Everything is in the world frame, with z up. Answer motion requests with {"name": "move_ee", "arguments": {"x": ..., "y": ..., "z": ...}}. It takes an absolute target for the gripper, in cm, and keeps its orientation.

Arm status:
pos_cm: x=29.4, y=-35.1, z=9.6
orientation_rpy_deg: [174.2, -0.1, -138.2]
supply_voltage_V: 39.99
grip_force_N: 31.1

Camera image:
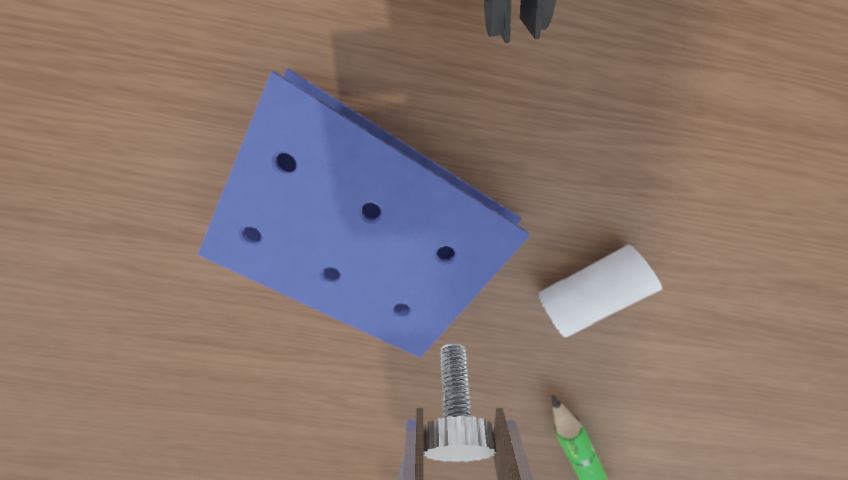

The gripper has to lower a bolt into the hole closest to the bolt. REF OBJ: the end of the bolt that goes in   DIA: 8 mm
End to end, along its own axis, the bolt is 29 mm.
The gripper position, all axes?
x=29.4, y=-35.1, z=9.6

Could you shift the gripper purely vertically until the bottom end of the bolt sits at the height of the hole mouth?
{"name": "move_ee", "arguments": {"x": 29.4, "y": -35.1, "z": 4.2}}

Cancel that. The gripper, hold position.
{"name": "move_ee", "arguments": {"x": 29.4, "y": -35.1, "z": 9.6}}
